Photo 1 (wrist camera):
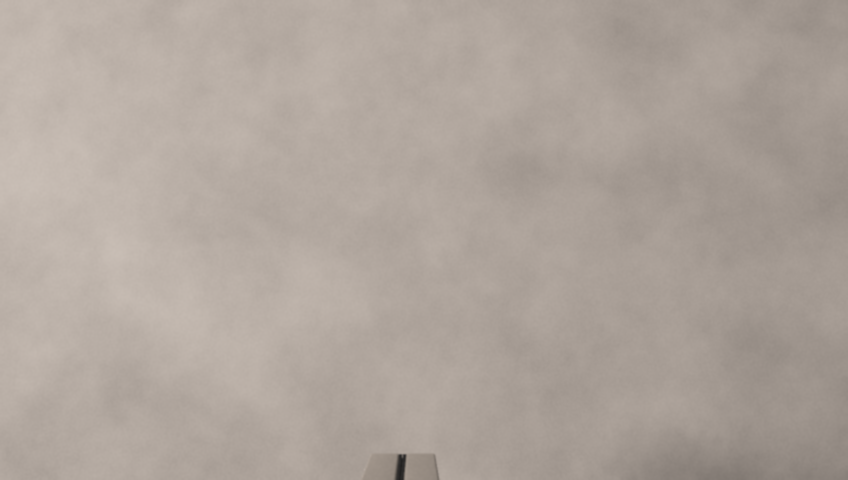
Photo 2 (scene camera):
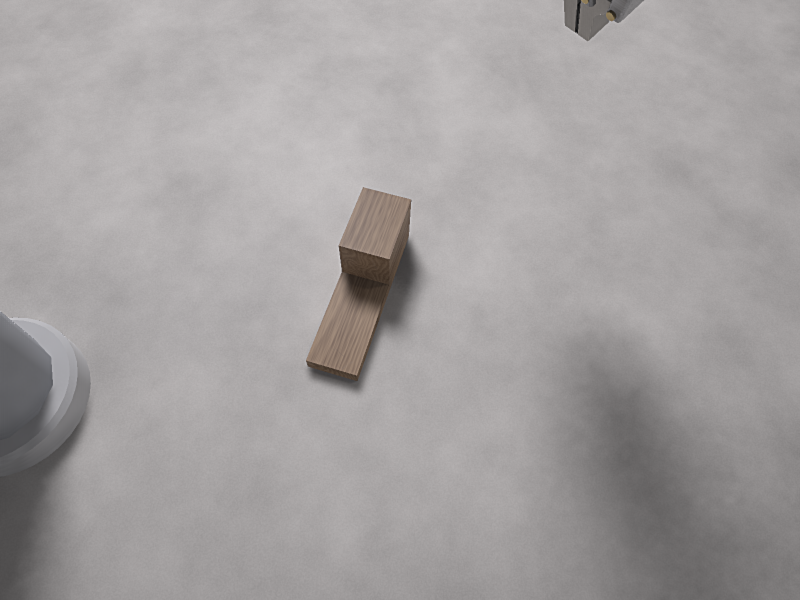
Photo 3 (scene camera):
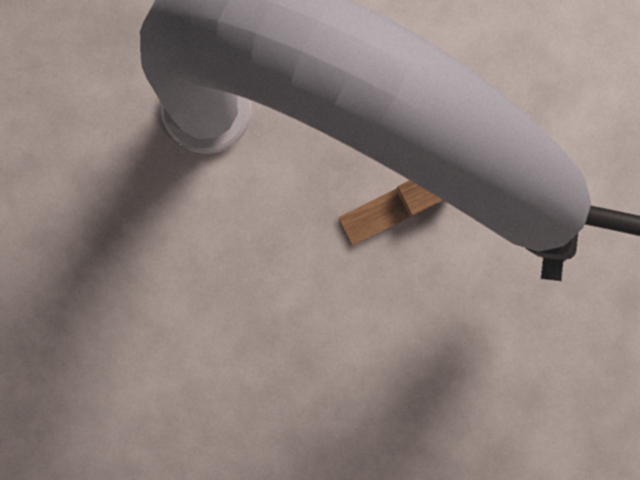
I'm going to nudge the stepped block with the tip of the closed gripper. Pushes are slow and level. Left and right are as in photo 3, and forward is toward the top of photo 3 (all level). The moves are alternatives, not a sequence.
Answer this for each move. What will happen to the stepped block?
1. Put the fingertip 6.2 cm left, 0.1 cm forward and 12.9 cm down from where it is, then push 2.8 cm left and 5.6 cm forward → It slides, and turns counterclockwise by about 45° (seen from above).
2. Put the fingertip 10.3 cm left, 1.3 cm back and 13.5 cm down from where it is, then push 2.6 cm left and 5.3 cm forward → It slides, and turns clockwise by about 50° (seen from above).
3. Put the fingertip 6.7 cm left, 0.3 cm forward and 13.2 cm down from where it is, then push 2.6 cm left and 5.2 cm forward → It slides, and turns counterclockwise by about 45° (seen from above).
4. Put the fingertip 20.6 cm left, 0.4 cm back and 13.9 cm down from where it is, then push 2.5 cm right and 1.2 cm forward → It slides along with almost no turn.
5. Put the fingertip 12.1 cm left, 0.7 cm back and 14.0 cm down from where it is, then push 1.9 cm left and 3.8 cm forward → It slides, and turns clockwise by about 30° (seen from above).
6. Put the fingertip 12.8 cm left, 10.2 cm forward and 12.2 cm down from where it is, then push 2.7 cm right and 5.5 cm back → It slides, and turns clockwise by about 25° (seen from above).
